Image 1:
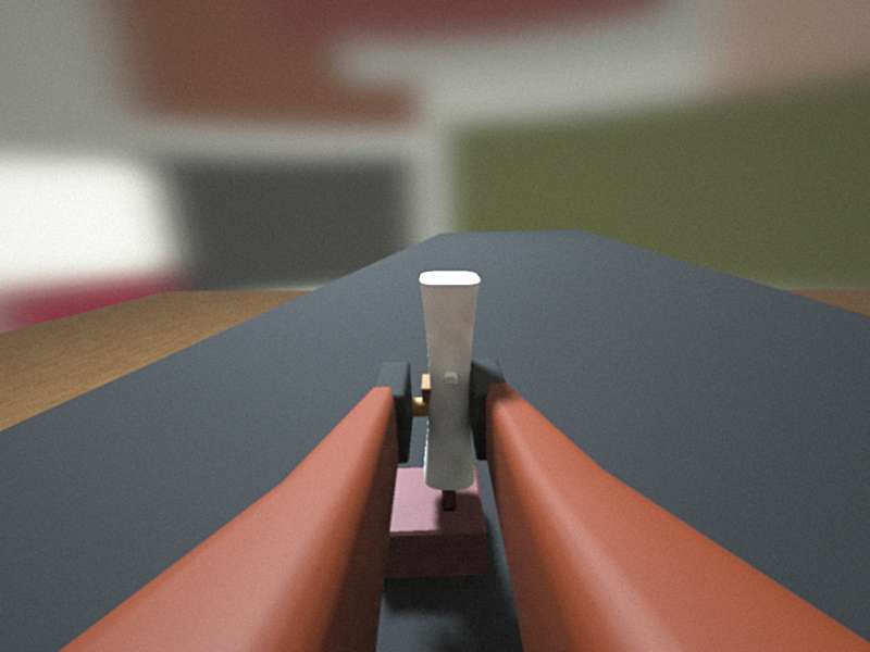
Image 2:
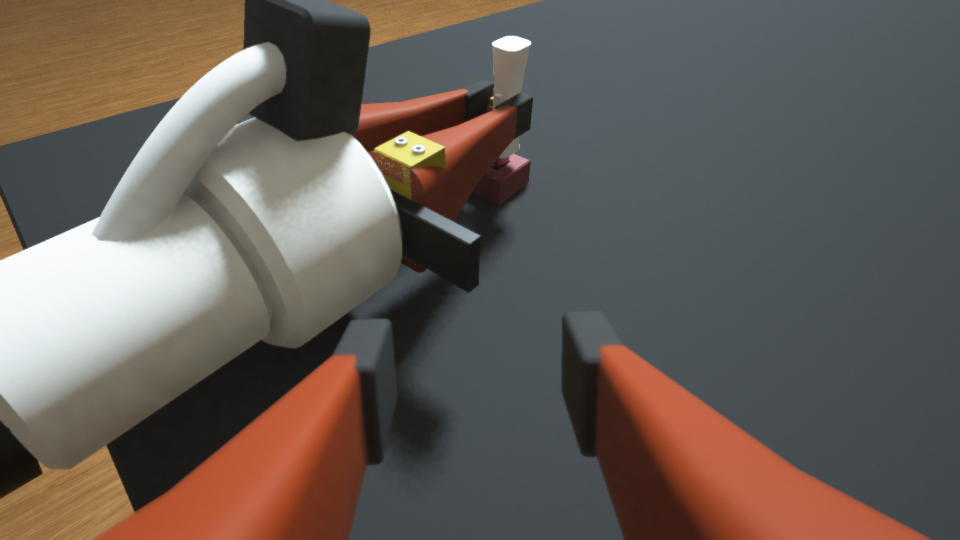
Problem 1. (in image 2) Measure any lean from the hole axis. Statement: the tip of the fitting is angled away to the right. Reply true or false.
false

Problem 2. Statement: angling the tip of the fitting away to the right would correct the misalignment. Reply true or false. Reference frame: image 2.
true
